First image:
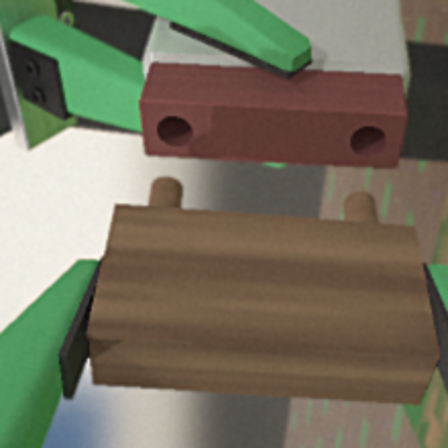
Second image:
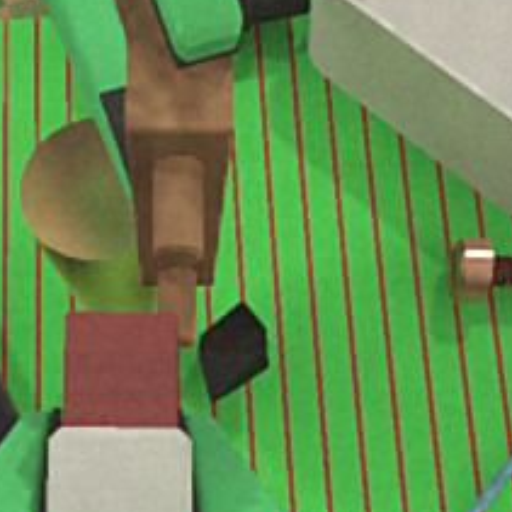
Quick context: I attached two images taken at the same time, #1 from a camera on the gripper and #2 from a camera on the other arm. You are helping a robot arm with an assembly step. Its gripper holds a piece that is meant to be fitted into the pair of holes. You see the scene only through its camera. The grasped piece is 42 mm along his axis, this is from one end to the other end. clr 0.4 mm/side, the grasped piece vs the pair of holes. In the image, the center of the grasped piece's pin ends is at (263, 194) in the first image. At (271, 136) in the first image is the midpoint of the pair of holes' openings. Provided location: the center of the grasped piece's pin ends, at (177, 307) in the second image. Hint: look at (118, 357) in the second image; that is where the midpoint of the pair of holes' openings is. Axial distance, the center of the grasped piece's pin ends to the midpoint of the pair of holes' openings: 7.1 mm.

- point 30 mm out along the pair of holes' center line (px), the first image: (262, 245)
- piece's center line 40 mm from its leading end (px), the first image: (262, 362)
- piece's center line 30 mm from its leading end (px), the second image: (178, 110)
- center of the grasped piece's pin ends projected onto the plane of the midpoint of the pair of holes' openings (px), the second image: (177, 357)
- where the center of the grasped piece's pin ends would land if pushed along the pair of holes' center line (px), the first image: (265, 171)

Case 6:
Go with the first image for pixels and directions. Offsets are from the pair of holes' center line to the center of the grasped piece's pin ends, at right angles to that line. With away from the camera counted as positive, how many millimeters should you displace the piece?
-8.2 mm

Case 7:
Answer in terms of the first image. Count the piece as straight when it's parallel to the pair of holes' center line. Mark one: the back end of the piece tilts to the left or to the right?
right

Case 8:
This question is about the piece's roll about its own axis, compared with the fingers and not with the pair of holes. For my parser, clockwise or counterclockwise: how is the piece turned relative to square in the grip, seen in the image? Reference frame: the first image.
clockwise

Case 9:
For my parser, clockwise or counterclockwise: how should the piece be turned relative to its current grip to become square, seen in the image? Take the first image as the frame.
counterclockwise

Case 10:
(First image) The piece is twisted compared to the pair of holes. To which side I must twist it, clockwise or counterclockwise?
Counterclockwise

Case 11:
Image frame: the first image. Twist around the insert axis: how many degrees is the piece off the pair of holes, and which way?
4°, clockwise

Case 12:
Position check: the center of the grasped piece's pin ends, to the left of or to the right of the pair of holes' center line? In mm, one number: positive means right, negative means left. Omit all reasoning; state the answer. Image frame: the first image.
-0.5

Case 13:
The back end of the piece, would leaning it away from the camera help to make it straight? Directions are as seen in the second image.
No

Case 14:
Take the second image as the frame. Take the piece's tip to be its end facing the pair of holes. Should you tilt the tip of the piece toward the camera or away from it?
away
